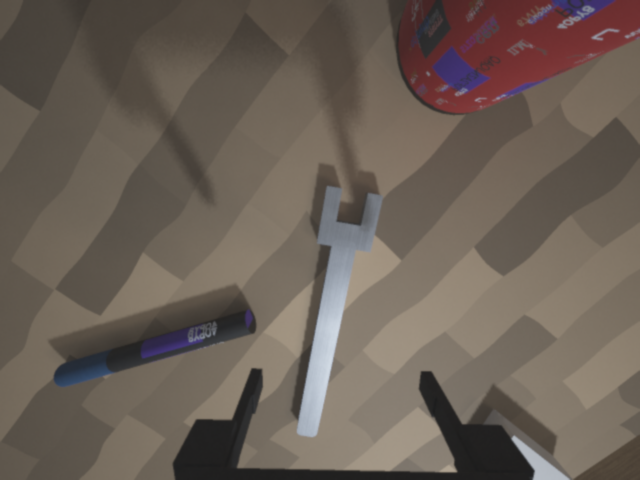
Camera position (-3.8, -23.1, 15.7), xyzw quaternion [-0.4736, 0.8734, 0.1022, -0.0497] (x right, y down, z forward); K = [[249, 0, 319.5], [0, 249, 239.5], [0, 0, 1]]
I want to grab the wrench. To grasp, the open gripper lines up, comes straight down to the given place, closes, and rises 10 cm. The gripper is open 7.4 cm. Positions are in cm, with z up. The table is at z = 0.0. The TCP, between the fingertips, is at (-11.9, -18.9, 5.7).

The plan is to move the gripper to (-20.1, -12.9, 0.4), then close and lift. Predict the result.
The fingers miss it, and close on air.
